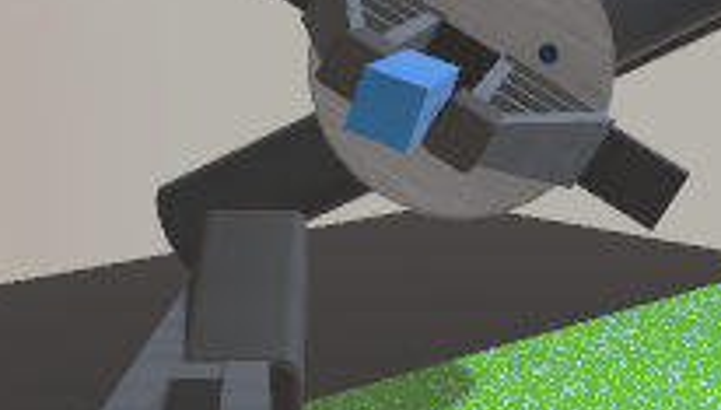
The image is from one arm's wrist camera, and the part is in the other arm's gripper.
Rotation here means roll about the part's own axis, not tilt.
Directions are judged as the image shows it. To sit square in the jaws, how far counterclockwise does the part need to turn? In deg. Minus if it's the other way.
-12

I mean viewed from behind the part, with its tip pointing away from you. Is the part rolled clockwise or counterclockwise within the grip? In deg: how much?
clockwise, 12 degrees

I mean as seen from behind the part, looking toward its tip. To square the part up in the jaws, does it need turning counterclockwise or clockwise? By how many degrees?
counterclockwise, 12 degrees
